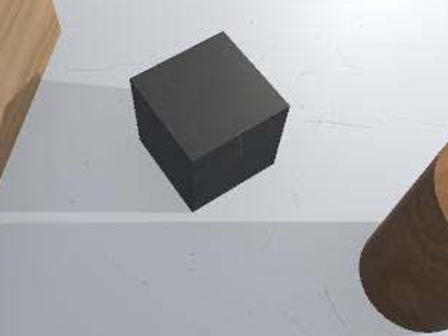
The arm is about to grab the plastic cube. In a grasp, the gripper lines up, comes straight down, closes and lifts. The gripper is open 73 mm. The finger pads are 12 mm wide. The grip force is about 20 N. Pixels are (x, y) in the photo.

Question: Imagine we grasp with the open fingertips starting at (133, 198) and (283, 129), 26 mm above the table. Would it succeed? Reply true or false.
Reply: true
